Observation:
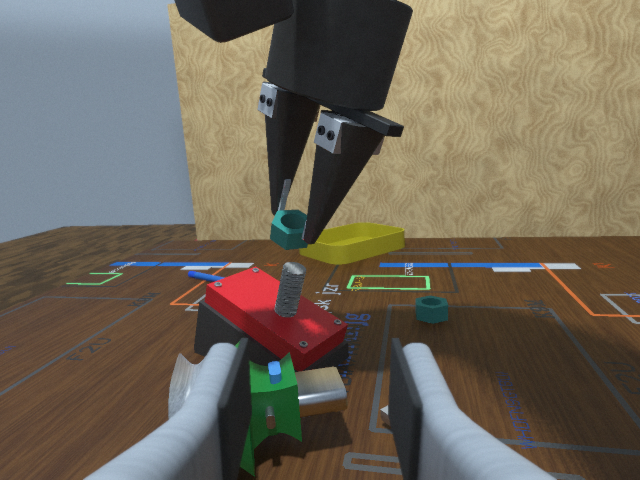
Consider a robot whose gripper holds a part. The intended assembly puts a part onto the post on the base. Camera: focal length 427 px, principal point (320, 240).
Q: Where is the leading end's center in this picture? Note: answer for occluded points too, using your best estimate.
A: (290, 237)
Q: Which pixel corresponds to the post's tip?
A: (294, 267)
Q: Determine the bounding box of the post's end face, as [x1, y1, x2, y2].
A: [284, 261, 305, 273]
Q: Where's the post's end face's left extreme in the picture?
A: (284, 265)
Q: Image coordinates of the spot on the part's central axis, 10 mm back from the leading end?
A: (292, 225)
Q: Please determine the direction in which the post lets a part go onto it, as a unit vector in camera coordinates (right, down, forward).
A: [-0.21, 0.89, 0.41]
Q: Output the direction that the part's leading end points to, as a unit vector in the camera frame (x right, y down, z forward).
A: [-0.16, 0.77, 0.62]
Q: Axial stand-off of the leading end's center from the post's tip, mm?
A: 11.8 mm
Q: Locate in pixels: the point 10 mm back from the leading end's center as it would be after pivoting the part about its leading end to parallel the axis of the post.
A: (293, 223)
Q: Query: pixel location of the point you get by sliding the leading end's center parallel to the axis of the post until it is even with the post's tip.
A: (287, 252)
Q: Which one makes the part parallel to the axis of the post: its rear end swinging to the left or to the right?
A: right
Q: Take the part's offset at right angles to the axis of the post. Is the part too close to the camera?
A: No.
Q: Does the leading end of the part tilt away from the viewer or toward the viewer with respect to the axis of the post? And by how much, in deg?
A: 14 degrees away
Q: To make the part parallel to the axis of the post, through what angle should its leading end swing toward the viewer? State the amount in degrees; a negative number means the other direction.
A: 14
